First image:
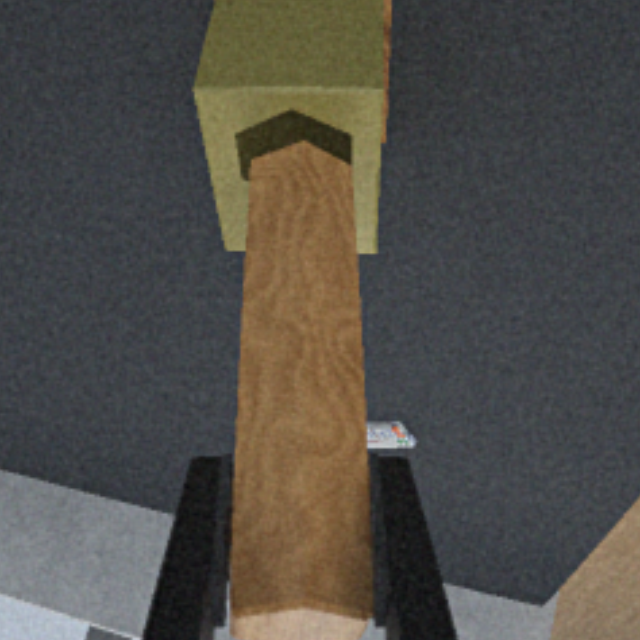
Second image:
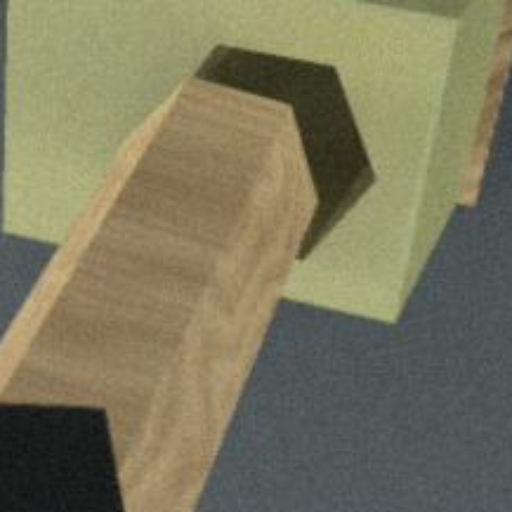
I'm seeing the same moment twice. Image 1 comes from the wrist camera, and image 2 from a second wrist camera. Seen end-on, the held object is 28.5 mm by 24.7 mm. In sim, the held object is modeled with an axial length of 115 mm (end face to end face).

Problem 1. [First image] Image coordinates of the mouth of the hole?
(295, 157)
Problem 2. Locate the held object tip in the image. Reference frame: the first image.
(299, 180)
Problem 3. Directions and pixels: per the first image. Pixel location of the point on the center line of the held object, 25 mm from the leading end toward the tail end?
(299, 251)
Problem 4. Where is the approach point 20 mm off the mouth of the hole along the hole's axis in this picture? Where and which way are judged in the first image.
(288, 216)
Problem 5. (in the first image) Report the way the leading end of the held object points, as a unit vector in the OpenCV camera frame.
[0.00, -0.90, 0.44]
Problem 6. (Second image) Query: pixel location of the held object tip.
(221, 168)
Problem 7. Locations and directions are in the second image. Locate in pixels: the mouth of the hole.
(261, 156)
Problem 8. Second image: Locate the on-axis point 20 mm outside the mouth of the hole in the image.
(216, 213)
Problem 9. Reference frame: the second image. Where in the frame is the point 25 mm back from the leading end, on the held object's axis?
(175, 259)
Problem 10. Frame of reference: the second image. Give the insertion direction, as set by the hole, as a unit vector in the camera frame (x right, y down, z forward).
[0.40, -0.58, 0.71]
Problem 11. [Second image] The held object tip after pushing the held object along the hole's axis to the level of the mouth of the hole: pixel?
(230, 157)
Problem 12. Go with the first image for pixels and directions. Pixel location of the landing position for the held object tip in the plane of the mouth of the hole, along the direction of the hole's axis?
(300, 169)
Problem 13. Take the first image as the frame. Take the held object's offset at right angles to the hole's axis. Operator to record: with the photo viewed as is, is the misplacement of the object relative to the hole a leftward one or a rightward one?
Rightward
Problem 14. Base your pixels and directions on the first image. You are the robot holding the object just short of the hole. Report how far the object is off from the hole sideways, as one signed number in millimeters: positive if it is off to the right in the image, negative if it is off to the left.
+1.6 mm
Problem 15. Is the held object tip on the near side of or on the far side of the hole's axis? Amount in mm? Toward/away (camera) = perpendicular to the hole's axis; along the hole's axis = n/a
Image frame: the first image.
4.2 mm to the far side
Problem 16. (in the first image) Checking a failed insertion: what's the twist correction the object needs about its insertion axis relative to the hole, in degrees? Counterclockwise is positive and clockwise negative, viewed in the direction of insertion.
7°
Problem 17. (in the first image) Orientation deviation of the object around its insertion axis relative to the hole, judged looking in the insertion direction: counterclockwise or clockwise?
clockwise
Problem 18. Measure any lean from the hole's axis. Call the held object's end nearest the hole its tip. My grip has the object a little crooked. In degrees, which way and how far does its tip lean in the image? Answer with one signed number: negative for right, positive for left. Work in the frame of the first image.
4°
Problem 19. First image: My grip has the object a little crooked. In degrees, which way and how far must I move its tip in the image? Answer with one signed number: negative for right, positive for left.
-4°
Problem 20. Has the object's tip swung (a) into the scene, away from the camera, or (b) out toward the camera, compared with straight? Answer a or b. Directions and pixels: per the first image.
a
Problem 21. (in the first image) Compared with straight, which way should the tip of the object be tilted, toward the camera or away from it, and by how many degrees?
Toward the camera, 5°
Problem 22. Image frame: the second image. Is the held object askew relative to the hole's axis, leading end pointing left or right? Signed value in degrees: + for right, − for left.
-5
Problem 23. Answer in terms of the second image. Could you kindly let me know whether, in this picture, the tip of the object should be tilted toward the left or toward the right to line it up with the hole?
The tip should be tilted toward the right.
